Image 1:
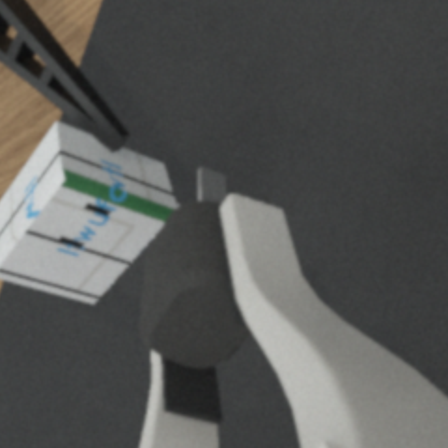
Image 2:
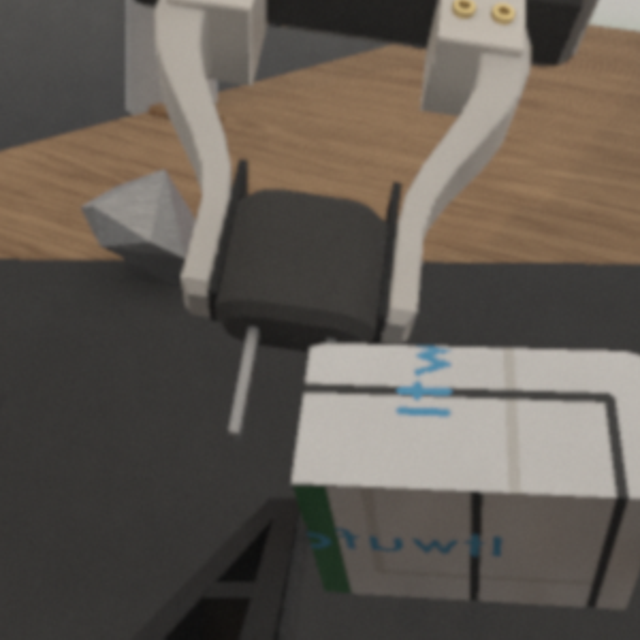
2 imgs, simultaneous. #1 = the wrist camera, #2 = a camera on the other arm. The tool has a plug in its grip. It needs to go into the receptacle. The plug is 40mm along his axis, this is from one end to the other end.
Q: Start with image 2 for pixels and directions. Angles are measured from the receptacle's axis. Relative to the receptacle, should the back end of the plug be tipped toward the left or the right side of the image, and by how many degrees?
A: Toward the left side, 2 degrees
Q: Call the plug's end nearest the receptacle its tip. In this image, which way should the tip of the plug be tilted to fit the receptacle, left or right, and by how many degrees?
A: Right, 2 degrees
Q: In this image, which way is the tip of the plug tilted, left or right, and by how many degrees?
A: Left, 2 degrees
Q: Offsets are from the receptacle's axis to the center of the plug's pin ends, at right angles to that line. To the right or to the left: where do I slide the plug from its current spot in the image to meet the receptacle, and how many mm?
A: To the right, 20.3 mm
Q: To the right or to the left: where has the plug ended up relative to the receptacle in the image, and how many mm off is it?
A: To the left, 20.3 mm
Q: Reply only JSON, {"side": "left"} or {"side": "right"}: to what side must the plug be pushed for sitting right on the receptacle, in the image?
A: {"side": "right"}
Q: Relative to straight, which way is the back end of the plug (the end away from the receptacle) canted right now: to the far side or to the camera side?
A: Camera side
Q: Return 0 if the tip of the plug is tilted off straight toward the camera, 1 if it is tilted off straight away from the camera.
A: 1
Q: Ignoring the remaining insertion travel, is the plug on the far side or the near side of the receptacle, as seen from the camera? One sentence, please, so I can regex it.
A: It is on the far side.
